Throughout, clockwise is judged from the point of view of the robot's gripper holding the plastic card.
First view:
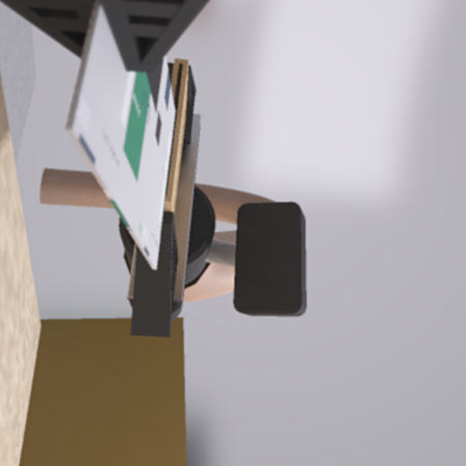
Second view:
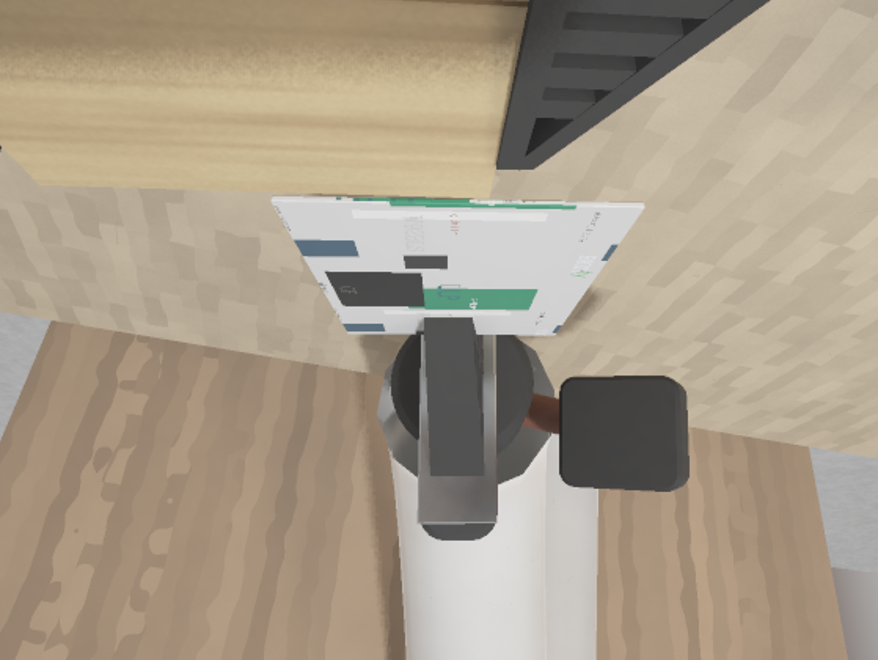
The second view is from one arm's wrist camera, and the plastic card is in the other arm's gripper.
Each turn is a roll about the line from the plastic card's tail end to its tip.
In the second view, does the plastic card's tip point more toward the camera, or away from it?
Toward
